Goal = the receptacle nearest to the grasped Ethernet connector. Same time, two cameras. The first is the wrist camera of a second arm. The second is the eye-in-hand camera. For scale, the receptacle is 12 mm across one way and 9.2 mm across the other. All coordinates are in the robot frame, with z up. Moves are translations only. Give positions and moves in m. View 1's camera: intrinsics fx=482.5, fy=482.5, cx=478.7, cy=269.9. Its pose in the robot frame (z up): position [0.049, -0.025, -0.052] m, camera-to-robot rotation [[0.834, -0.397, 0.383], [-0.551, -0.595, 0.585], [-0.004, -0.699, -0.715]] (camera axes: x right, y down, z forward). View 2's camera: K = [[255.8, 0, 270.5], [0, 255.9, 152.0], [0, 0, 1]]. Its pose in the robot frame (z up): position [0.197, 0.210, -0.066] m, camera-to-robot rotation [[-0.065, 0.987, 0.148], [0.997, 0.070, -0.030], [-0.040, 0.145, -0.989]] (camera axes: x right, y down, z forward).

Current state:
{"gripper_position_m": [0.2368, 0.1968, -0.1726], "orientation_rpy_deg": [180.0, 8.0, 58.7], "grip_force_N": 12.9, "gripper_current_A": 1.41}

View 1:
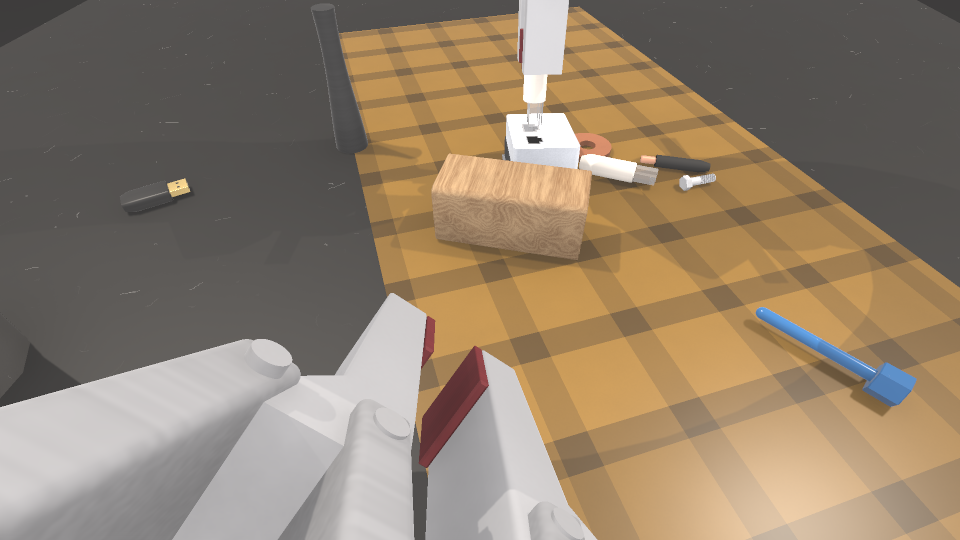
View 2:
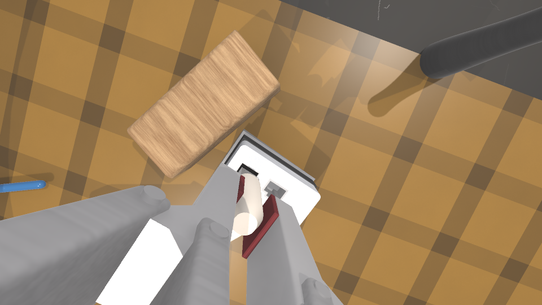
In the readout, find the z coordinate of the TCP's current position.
-0.1726 m
